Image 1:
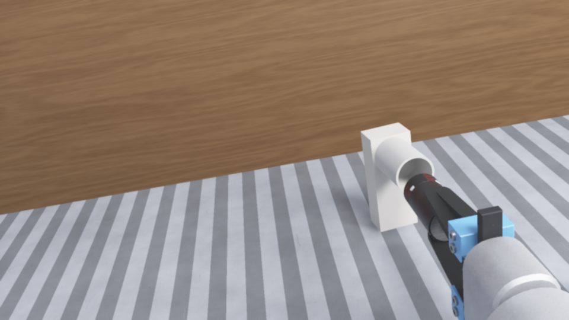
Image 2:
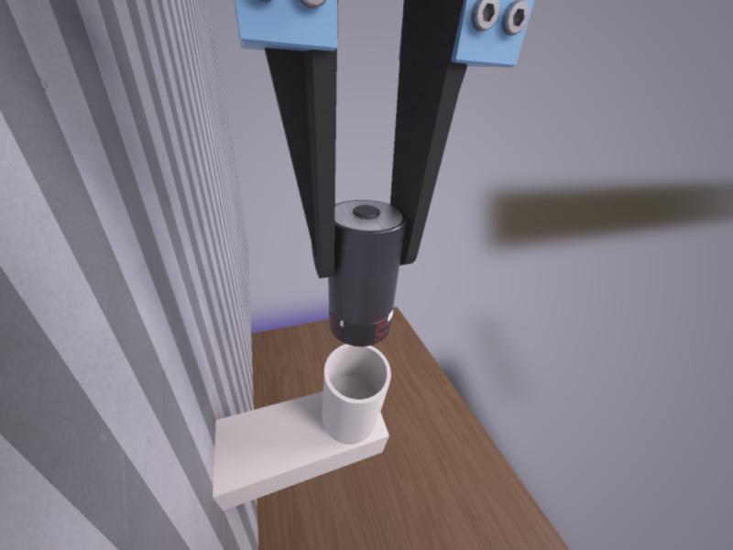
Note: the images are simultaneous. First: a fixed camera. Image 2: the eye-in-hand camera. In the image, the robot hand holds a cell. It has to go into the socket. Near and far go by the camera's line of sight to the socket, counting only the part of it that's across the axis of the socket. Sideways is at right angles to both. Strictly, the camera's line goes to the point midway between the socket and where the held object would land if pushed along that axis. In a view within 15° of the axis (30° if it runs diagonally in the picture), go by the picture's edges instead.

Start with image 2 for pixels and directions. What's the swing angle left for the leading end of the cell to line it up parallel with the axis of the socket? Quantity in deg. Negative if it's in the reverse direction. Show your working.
Leading end at [360, 323]
50 mm back along its center line: [366, 213]
If it were straight, that would be at [377, 220]
The difference has a component of 11.9 px left
At about 3.11 px/mm, that's 11.9 / 3.11 = 3.8 mm
Its tail end leans asin(3.8 / 50) = 4° that way, so its leading end points right
Final answer: 4

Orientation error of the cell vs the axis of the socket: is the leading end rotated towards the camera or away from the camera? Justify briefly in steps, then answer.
If it were straight, the cell would be seen about 40° from end-on
It's seen about 45° from end-on
Its tail end leans 45 - 40 = 5° away from the camera, so its leading end points towards the camera
Final answer: Towards

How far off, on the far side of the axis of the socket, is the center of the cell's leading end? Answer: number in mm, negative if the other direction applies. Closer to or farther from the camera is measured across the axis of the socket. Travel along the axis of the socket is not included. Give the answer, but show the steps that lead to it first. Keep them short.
Image 2: leading end at [360, 323], socket at [358, 370]
Image 1: leading end at [421, 189], socket at [415, 175]
Let g be the gap along the axis, d the offset away from image 2's camera, and s the offset to the right in image 2
s ≈ -2.6 mm
In image 2 it looks 18.7 mm out along the axis: 0.53 g + 0.85 d + 0.01 s = 18.7
In image 1 it looks 9.8 mm out along the axis: 0.55 g - 0.76 d - 0.35 s = 9.8
Solving: g = 25.0 mm, d = 6.4 mm
Final answer: 6.4

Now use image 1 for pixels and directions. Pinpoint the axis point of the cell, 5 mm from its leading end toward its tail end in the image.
[423, 192]

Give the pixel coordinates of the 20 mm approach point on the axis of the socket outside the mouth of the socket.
[427, 185]

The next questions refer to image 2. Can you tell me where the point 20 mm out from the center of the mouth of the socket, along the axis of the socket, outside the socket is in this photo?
[362, 344]

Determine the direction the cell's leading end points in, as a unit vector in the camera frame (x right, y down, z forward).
[-0.06, 0.82, 0.57]

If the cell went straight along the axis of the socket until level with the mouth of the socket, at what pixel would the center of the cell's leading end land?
[354, 357]

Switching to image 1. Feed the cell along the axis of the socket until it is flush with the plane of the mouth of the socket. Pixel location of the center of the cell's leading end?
[406, 176]

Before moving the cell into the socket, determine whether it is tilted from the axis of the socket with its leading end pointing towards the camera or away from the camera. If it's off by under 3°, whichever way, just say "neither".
neither

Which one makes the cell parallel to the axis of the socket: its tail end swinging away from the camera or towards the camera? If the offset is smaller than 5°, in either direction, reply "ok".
ok
